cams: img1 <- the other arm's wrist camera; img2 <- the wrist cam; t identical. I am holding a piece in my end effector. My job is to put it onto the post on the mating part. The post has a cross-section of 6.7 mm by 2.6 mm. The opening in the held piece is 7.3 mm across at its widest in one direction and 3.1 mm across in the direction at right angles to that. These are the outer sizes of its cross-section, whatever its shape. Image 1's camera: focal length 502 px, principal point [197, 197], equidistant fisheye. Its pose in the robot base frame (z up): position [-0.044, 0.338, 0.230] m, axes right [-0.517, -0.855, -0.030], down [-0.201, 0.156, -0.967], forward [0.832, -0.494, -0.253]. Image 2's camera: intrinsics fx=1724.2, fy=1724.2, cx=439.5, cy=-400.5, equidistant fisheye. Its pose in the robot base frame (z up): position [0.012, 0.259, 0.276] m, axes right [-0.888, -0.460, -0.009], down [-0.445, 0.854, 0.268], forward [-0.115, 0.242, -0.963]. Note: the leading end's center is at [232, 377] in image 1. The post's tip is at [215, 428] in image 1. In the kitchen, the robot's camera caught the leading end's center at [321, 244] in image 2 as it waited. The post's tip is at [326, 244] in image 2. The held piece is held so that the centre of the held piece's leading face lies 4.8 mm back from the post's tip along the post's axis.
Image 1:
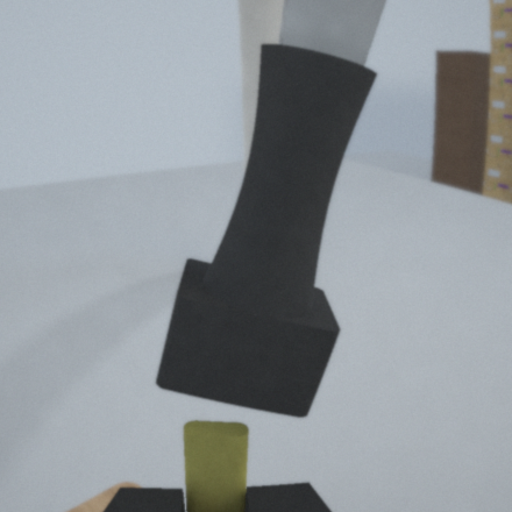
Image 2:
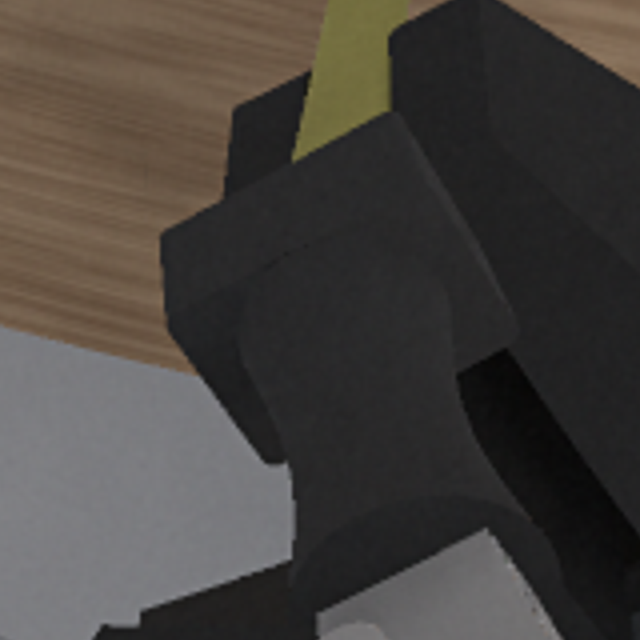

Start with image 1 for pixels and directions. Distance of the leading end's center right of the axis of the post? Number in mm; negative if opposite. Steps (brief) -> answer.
Leading end at [232, 377], post at [215, 428]
Gap along the axis ≈ 4.8 mm
Pushed straight on, it lands at [232, 414]
Its miss has a component of 16.1 px right
Scale that way ≈ 9.63 px/mm
Offset = 16.1 / 9.63 = 1.7 mm
Answer: +1.7
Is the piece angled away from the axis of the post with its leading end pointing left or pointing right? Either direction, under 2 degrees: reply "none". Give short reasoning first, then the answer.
Leading end at [232, 377]
30 mm back along its center line: [314, 81]
If it were straight, that would be at [232, 71]
The difference has a component of 81.3 px right
At about 11.23 px/mm, that's 81.3 / 11.23 = 7.2 mm
Its back end leans asin(7.2 / 30) = 14° that way, so its leading end points left
Answer: Left
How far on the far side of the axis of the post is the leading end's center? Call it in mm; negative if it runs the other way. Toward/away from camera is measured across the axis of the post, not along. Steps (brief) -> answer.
Image 1: leading end at [232, 377], post at [215, 428]
Image 2: leading end at [321, 244], post at [326, 244]
Let g be the gap along the axis, d the offset away from image 1's camera, and s the offset to the right in image 1
s ≈ 1.7 mm
In image 1 it looks 5.3 mm out along the axis: 0.8 g + 0.6 d - 0.01 s = 5.3
In image 2 it looks 0.1 mm out along the axis: 0.55 g - 0.65 d - 0.51 s = 0.1
Solving: g = 4.7 mm, d = 2.5 mm
Answer: +2.5
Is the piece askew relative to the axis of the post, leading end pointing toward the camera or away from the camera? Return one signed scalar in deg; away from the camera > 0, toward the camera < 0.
+1
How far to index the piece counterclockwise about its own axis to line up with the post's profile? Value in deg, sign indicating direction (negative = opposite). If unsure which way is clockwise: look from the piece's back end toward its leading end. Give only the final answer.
-3
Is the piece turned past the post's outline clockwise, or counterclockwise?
counterclockwise
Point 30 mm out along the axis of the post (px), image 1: [213, 125]
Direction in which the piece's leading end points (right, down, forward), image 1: [-0.22, 0.95, 0.20]
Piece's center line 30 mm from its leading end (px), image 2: [416, 573]
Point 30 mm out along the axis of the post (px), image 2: [264, 605]
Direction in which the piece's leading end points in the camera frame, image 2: [-0.19, -0.10, 0.98]
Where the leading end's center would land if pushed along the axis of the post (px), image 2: [329, 200]
